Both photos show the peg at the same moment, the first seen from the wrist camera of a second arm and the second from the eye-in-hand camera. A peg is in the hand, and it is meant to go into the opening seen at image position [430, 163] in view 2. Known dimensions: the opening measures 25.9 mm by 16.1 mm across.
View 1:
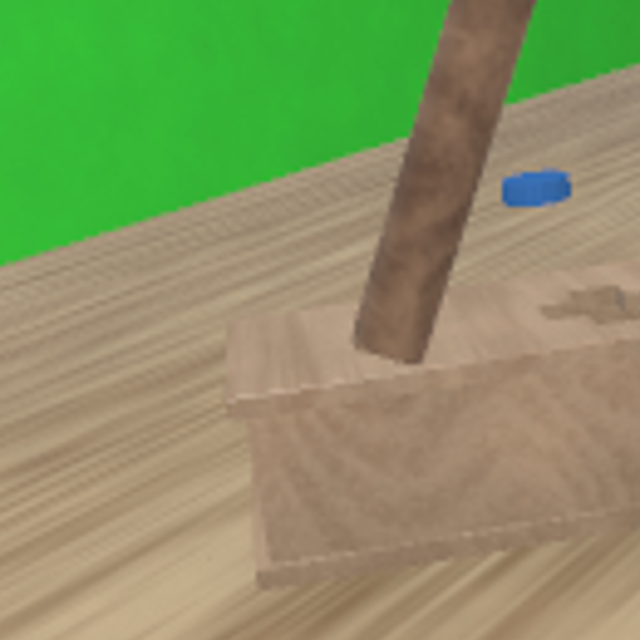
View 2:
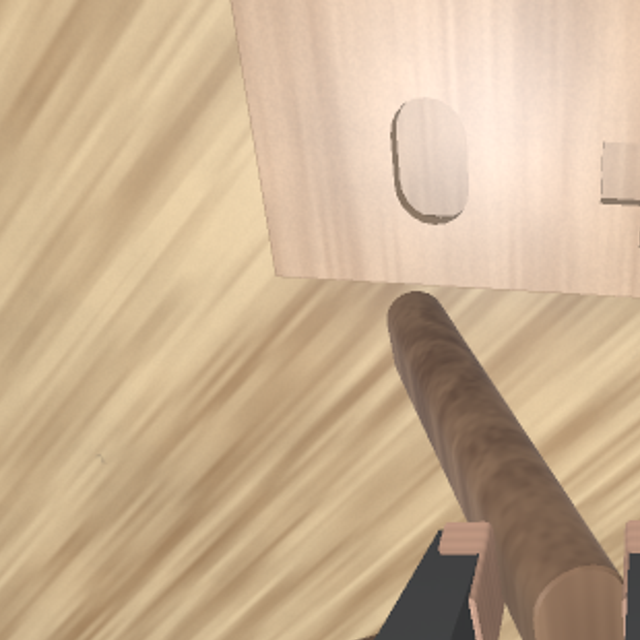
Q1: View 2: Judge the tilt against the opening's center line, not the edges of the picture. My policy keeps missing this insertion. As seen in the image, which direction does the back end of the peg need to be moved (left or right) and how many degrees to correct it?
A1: Left, 24 degrees
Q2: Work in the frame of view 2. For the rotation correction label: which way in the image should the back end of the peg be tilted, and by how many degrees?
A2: Left, 24°
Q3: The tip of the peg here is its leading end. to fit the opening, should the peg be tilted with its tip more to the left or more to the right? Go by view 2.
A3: right
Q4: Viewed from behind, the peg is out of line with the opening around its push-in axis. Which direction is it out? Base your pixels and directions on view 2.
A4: Counterclockwise
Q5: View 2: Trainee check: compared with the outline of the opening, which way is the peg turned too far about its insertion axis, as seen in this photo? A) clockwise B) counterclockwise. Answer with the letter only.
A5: B
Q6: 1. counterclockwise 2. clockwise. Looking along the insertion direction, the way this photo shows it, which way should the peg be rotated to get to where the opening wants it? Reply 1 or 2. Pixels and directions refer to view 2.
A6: 2
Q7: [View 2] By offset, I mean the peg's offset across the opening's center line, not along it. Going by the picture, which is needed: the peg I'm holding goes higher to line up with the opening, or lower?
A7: higher
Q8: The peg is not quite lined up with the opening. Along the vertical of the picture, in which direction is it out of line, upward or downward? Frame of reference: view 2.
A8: Downward
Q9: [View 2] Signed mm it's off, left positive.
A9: 4.5 mm
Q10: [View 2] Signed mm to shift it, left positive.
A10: -4.5 mm
